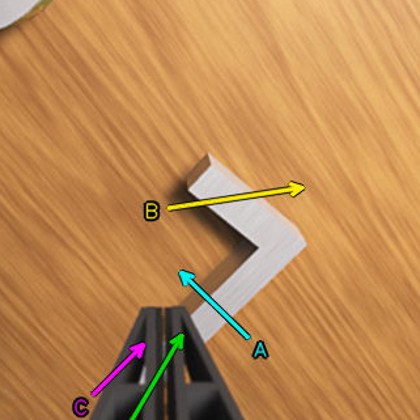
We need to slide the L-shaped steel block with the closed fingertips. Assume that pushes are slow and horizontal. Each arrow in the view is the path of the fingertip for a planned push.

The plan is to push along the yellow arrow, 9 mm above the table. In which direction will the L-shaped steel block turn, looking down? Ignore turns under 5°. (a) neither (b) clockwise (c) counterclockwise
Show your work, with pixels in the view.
The push goes from (169, 208) to (301, 187).
In the view, it goes mostly right.
The center of mass is at (217, 274).
The push's line passes above the center of mass.
Pushing right, above the center of mass, turns it clockwise.
Answer: b
